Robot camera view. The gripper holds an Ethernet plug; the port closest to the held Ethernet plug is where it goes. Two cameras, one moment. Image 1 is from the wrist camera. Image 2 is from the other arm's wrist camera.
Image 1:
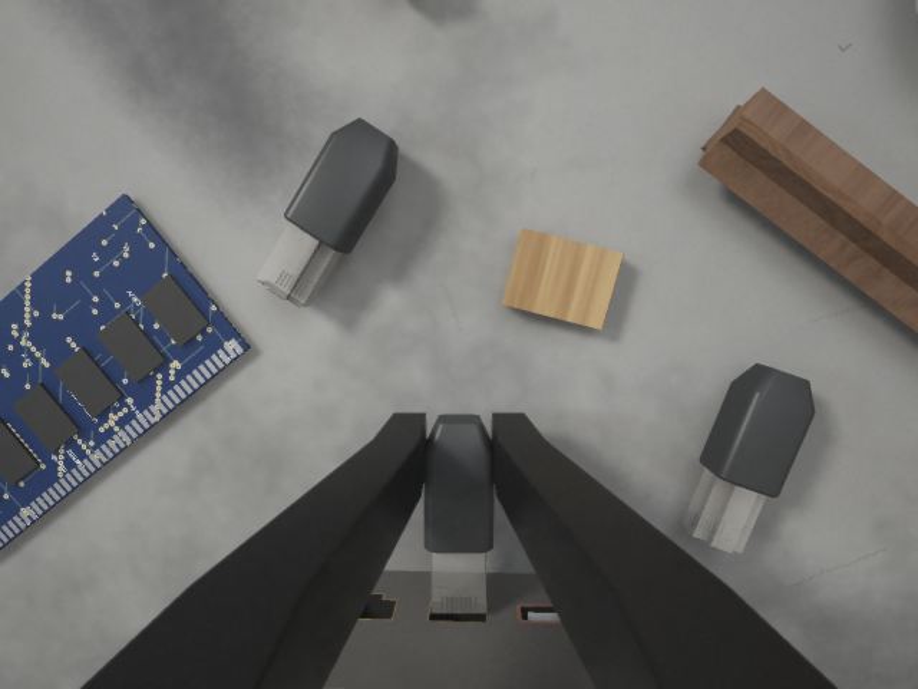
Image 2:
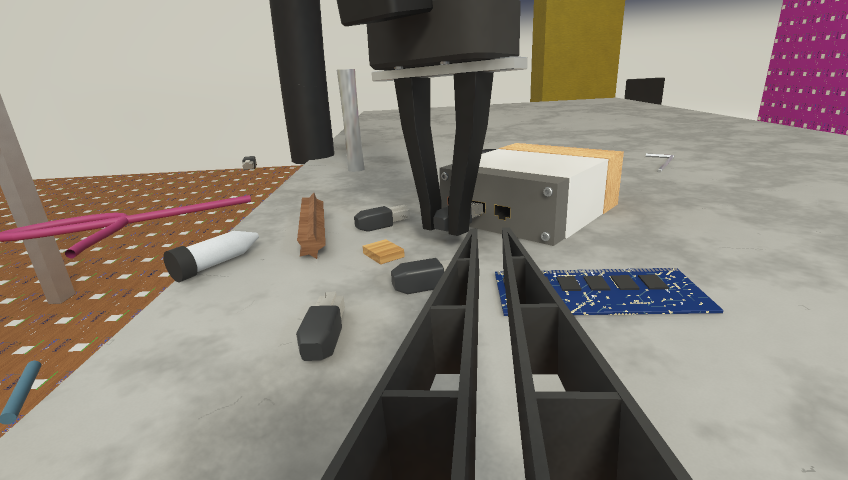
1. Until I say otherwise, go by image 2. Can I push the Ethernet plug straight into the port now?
No. Roll the Ethernet plug 2° clockwise, as seen from its back end. Then guide it straight in.
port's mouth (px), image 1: [458, 611]
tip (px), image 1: [458, 605]
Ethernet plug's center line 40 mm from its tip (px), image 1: [459, 424]
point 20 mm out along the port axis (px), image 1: [458, 522]
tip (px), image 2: [476, 207]
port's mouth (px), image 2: [477, 206]
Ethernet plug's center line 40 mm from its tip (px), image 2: [440, 223]
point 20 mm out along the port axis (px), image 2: [460, 214]
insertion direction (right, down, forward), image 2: [0.66, -0.31, 0.68]
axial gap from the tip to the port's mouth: 1.3 mm
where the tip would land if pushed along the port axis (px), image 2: [477, 206]
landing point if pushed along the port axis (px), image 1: [458, 610]
